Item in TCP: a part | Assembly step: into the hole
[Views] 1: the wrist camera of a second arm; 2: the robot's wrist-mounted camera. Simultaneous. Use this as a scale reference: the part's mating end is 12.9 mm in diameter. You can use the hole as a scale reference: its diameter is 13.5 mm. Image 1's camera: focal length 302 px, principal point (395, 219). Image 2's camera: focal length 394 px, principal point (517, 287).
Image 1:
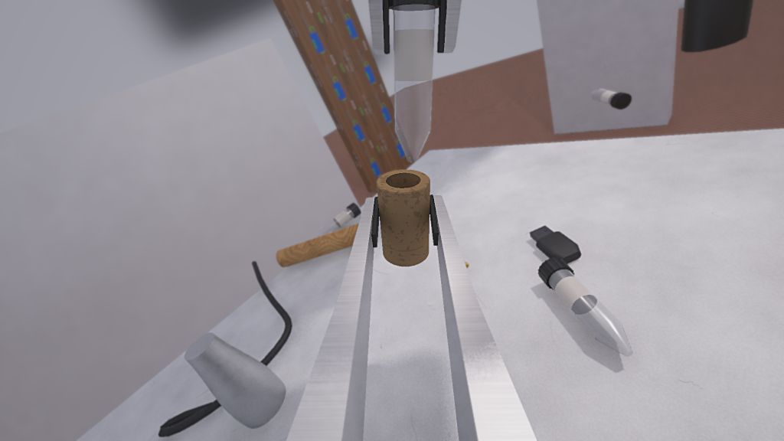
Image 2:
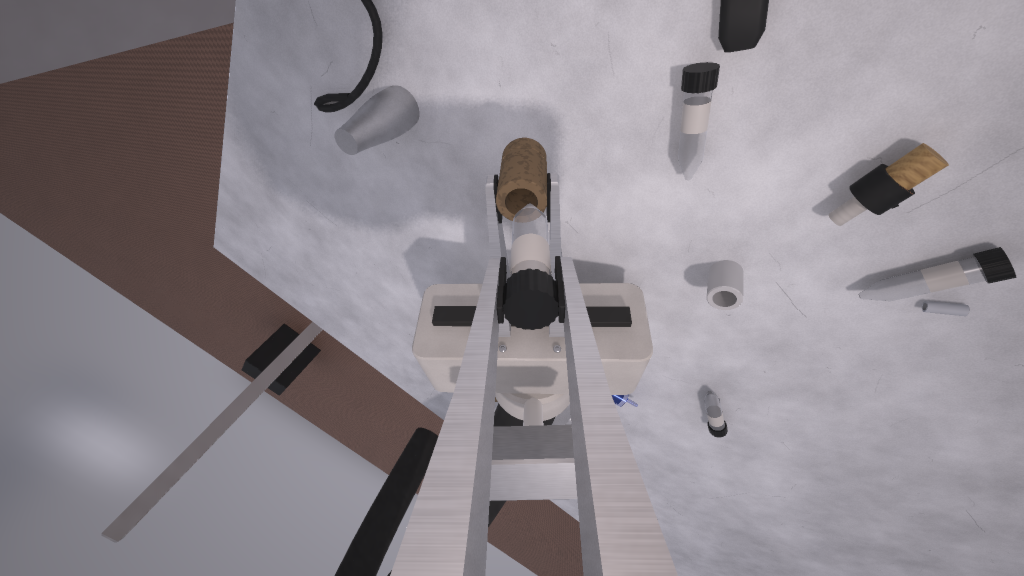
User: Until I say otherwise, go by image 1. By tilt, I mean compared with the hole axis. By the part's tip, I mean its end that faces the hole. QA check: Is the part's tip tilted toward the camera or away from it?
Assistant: The tip is tilted 5° toward the camera.
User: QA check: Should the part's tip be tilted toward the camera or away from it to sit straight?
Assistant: The tip should be tilted 5° away from the camera.
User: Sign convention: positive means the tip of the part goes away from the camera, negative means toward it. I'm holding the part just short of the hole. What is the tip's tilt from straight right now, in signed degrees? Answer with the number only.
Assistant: -5
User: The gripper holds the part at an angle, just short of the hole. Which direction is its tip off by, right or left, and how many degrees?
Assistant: Left, 2 degrees
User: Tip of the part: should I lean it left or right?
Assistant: Right.
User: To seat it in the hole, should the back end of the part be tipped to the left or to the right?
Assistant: left
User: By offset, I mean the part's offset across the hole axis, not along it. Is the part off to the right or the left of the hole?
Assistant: It's off to the right.
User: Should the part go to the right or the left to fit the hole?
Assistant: It should go to the left.
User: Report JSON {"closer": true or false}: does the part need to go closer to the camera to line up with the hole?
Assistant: {"closer": true}
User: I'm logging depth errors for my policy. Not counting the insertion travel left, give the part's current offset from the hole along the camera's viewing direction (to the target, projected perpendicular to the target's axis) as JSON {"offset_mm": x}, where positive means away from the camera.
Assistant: {"offset_mm": 2.4}
